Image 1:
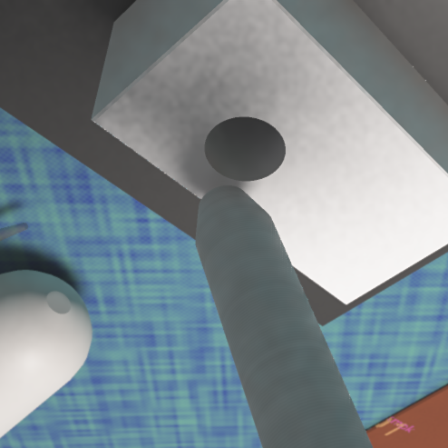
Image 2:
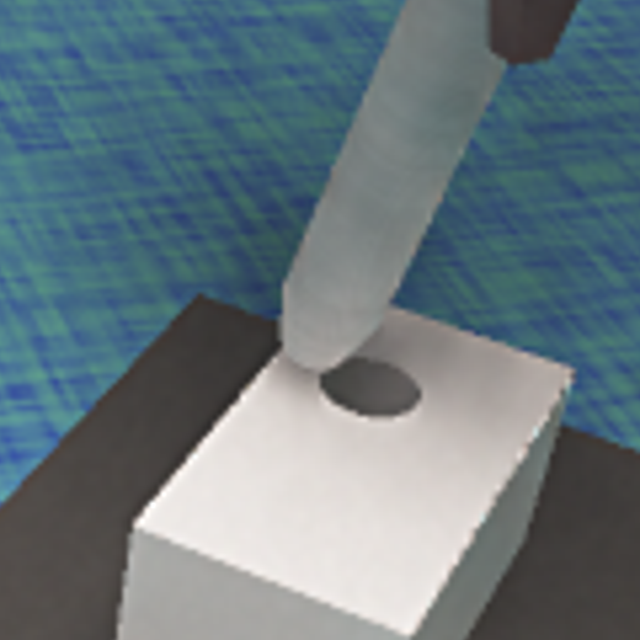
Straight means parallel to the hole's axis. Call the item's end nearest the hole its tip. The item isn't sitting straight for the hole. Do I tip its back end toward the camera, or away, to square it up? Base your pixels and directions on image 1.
Away

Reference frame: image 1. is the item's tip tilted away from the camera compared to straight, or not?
yes

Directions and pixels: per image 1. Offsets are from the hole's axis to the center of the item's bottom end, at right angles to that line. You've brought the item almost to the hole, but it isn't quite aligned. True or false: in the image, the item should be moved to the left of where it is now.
False

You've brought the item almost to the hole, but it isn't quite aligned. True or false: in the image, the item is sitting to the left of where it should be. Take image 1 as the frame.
True

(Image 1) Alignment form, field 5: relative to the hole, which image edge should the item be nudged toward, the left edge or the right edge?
Right edge

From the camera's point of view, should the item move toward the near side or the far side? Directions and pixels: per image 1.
Toward the near side.

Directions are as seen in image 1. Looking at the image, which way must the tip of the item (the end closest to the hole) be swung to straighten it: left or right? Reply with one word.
right

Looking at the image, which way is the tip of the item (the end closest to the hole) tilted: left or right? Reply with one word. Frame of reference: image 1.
left

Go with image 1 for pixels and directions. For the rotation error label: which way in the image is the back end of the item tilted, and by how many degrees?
Right, 15°
